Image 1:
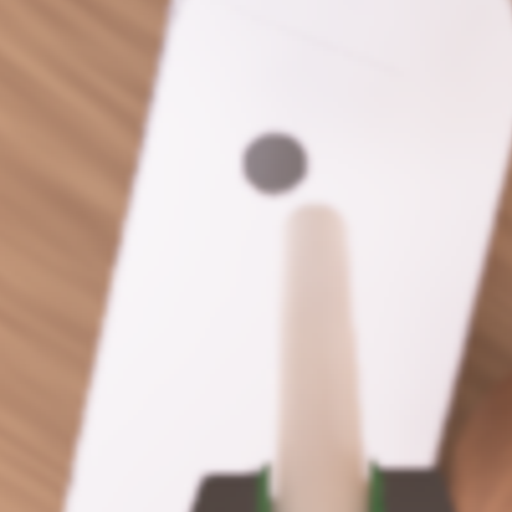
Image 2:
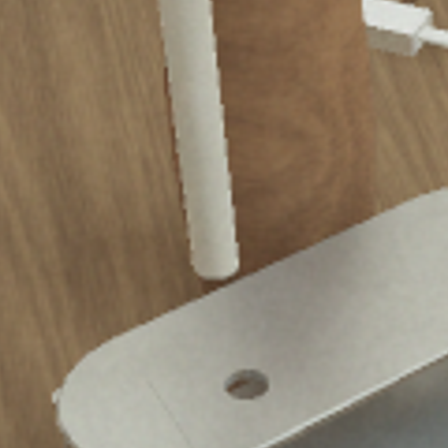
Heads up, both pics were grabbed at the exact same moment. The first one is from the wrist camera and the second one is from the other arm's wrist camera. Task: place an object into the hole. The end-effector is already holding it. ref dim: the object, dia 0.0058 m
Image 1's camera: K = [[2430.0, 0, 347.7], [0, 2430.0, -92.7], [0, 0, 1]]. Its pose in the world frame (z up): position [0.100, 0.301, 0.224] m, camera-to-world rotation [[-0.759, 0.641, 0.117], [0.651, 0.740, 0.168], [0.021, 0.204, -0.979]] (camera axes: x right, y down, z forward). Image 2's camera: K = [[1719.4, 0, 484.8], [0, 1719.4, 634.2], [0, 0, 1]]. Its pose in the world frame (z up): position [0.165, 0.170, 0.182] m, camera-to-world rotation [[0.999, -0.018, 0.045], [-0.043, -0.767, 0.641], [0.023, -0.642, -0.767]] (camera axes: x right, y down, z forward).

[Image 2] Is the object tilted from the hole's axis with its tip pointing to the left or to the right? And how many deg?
0 degrees
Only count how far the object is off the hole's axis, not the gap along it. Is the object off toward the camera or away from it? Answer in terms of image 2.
away
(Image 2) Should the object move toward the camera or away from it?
toward
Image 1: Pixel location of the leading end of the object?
[314, 236]
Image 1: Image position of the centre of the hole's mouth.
[275, 164]
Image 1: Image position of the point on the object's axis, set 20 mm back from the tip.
[316, 330]
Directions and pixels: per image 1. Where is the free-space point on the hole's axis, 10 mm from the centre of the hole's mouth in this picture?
[274, 201]
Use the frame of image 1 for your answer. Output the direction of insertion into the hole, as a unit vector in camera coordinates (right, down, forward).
[-0.02, -0.20, 0.98]
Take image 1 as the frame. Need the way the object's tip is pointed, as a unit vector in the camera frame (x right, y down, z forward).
[-0.02, -0.20, 0.98]
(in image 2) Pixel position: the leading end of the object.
[215, 264]
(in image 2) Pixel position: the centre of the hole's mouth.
[246, 384]
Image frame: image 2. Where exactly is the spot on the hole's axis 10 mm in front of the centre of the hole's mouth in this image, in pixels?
[240, 327]
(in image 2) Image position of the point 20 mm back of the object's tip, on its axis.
[199, 131]
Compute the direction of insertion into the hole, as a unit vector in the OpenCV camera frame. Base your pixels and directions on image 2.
[-0.02, 0.64, 0.77]
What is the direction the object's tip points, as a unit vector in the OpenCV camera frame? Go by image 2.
[-0.02, 0.64, 0.77]
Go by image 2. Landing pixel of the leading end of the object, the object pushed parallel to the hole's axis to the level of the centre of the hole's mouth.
[229, 374]
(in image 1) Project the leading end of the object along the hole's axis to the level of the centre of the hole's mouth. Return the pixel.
[312, 163]
